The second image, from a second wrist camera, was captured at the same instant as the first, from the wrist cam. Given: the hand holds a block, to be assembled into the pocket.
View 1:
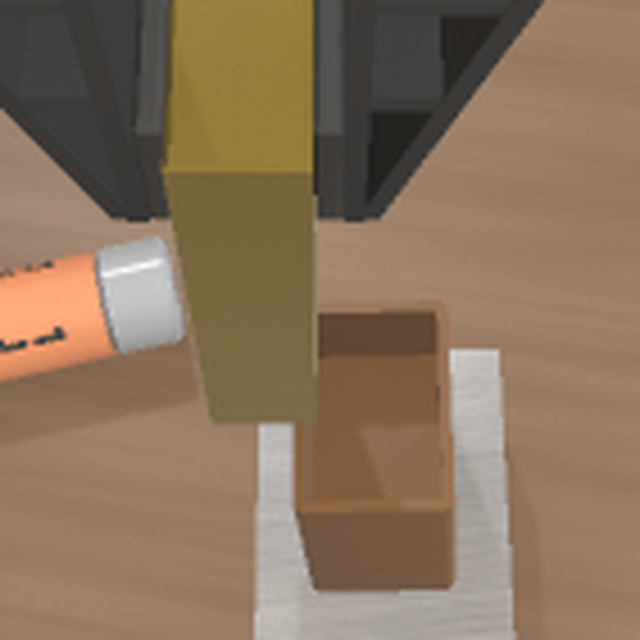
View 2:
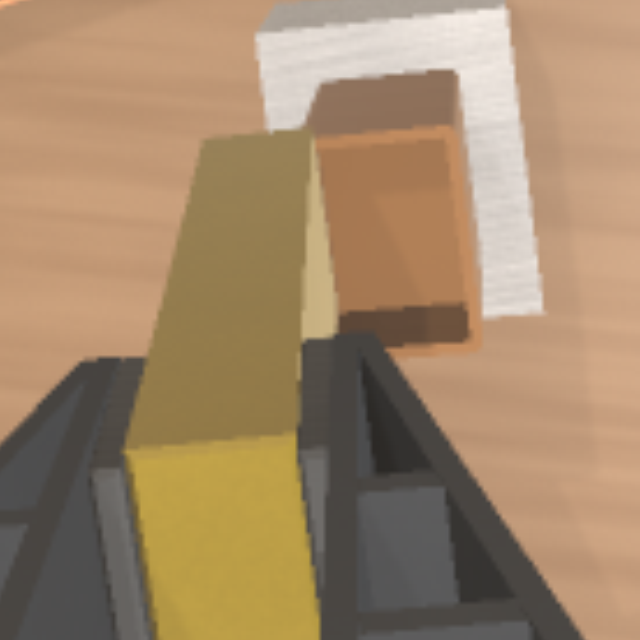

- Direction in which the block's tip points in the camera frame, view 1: [0.00, 0.44, 0.90]
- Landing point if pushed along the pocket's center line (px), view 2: (274, 204)
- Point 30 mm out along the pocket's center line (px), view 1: (360, 295)
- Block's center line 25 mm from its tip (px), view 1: (258, 266)
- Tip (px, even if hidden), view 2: (270, 216)

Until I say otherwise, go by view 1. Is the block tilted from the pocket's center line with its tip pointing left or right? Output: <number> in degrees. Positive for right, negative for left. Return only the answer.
-3

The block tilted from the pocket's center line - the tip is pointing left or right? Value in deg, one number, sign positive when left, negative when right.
+3
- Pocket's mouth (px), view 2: (388, 246)
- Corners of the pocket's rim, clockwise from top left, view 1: (305, 314), (436, 310), (443, 498), (304, 501)

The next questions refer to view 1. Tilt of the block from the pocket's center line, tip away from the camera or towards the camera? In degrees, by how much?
5° away

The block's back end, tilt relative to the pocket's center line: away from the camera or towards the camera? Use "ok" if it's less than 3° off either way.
Towards

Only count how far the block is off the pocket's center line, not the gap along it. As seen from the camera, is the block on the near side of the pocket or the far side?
far

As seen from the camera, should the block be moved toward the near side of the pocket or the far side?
near
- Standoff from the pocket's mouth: 5 mm
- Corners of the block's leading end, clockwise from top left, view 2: (209, 141), (308, 130), (330, 290), (232, 300)
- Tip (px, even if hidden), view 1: (265, 344)
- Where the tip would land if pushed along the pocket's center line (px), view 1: (269, 359)
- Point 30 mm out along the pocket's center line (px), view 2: (374, 339)
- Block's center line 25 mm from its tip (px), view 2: (259, 307)
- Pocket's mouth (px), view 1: (372, 403)
